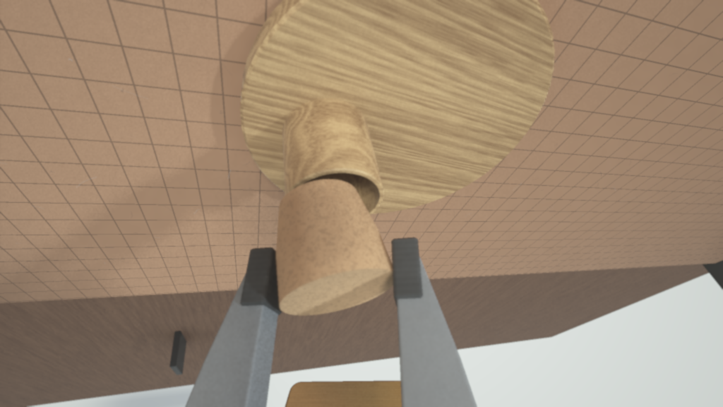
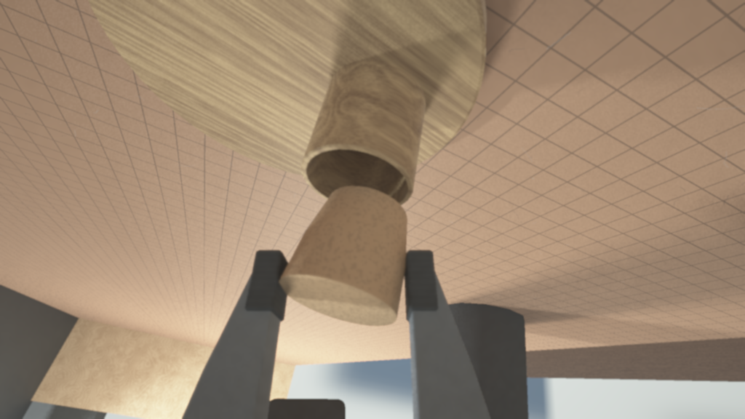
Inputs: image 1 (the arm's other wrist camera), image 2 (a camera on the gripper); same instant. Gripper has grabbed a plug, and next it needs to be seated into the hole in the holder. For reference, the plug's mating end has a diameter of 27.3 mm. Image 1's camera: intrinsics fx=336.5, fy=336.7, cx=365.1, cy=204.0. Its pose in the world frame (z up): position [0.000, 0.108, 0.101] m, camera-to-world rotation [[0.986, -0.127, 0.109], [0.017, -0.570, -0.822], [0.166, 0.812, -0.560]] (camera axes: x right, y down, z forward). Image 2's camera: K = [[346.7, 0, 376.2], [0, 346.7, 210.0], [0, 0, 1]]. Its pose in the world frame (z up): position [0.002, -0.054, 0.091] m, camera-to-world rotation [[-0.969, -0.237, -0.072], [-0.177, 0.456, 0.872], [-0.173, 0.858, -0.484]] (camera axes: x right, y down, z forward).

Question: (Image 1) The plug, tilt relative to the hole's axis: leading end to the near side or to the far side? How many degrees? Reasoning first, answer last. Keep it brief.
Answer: If it were straight, the plug would be seen about 55° from end-on
It's seen about 58° from end-on
Its back end leans 58 - 55 = 3° to the far side, so its leading end points to the near side
So: 3° to the near side
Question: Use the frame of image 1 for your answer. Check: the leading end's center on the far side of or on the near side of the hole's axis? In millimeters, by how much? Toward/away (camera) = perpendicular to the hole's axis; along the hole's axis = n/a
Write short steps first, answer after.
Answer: Image 1: leading end at [319, 203], hole at [335, 202]
Image 2: leading end at [367, 211], hole at [356, 183]
Let g be the gap along the axis, d the offset away from image 1's camera, and s the offset to the right in image 1
s ≈ -4.8 mm
In image 1 it looks -0.2 mm out along the axis: 0.82 g + 0.58 d + 0.02 s = -0.2
In image 2 it looks 7.0 mm out along the axis: 0.84 g - 0.54 d = 7.0
Solving: g = 4.3 mm, d = -6.3 mm
So: 6.3 mm to the near side
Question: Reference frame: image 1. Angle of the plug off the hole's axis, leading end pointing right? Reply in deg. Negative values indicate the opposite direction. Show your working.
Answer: Leading end at [319, 203]
20 mm back along its center line: [334, 269]
If it were straight, that would be at [326, 268]
The difference has a component of 7.7 px right
At about 4.01 px/mm, that's 7.7 / 4.01 = 1.9 mm
Its back end leans asin(1.9 / 20) = 5° that way, so its leading end points left
So: -5
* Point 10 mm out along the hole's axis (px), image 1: [339, 230]
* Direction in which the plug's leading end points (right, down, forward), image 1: [-0.26, -0.82, 0.50]
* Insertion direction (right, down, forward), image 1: [-0.17, -0.81, 0.56]
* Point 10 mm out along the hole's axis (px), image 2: [348, 215]
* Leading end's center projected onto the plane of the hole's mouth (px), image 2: [370, 198]
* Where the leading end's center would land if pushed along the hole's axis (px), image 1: [318, 191]
